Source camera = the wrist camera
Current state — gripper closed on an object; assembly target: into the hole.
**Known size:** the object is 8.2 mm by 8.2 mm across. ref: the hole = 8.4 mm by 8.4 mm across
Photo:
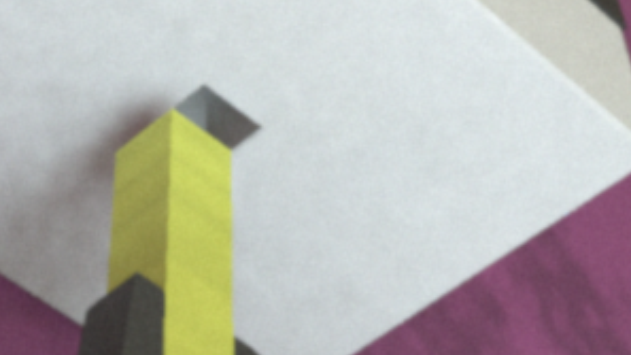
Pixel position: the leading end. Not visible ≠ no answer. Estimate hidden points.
[173, 152]

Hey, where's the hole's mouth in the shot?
[204, 130]

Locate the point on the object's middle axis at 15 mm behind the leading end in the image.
[170, 259]

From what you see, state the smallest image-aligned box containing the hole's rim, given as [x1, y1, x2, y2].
[147, 86, 261, 172]

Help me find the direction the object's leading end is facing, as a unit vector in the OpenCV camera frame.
[0.02, -0.63, 0.78]

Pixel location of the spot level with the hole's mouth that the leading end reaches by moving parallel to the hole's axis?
[175, 104]

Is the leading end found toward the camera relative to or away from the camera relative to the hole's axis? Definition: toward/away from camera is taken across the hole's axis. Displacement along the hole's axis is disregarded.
toward

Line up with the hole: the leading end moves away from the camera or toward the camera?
away

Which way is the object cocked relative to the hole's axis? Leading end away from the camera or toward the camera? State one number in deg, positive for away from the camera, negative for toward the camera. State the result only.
0.0
